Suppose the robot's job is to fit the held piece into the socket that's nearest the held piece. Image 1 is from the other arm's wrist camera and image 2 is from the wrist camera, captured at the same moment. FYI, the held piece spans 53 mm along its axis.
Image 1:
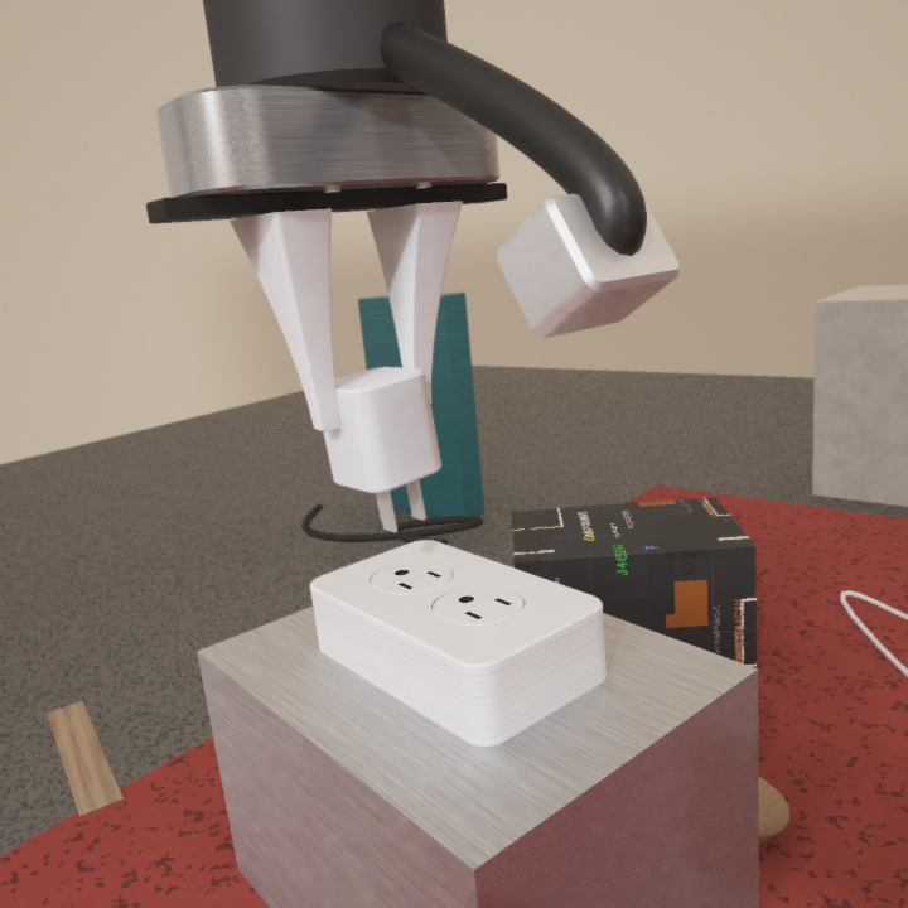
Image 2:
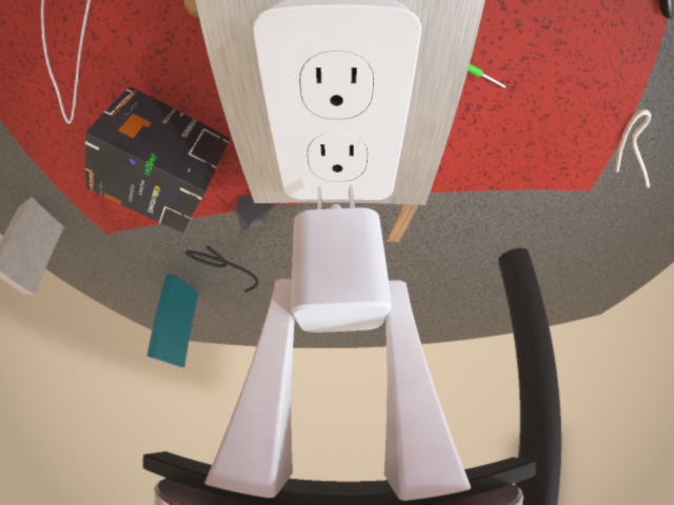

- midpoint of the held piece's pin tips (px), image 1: (396, 522)
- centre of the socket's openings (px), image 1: (411, 576)
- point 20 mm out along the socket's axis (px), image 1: (405, 523)
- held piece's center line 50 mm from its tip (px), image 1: (370, 386)
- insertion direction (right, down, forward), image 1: [0.09, 0.96, 0.25]
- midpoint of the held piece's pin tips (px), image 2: (335, 198)
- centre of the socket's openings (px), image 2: (337, 159)
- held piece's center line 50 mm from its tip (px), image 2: (341, 312)
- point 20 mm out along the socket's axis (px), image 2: (335, 190)
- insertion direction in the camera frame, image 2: [0.01, -0.85, 0.52]
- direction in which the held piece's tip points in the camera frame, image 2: [-0.06, -0.87, 0.50]
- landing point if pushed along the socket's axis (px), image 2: (336, 168)
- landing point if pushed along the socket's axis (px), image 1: (402, 572)
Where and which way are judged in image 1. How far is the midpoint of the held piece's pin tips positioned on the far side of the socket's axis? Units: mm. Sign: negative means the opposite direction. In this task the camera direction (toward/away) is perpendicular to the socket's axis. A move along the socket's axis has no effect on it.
5.0
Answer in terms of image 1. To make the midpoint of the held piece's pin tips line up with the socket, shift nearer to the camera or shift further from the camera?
nearer
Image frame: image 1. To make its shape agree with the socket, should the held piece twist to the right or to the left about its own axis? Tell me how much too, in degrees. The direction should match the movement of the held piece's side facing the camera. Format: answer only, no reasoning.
0°
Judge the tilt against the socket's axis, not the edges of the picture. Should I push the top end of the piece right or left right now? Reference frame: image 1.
Right
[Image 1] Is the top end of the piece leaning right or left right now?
Left
